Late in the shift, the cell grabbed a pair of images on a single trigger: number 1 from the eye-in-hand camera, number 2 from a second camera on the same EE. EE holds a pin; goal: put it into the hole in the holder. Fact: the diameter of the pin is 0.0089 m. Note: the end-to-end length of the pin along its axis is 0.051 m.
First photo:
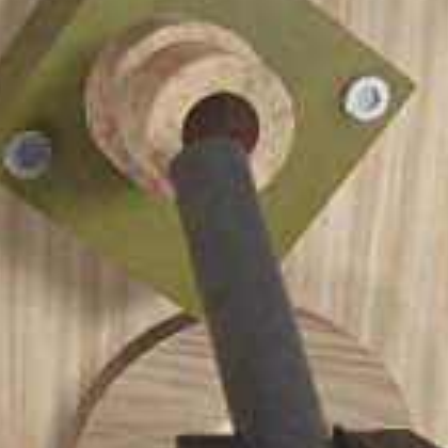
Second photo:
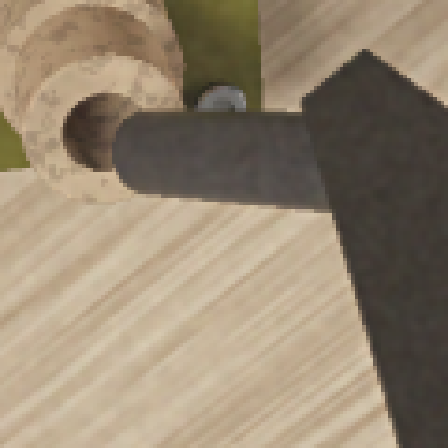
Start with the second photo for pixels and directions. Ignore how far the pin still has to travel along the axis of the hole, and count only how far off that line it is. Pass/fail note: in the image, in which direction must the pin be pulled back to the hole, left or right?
Left

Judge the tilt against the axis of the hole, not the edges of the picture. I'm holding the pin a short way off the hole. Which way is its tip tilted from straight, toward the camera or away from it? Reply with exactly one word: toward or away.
away

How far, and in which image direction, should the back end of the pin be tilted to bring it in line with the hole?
30° to the left

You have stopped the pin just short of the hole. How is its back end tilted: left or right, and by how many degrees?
Right, 30°

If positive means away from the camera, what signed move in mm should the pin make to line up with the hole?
-1.2 mm

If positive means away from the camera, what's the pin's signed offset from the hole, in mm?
+1.2 mm
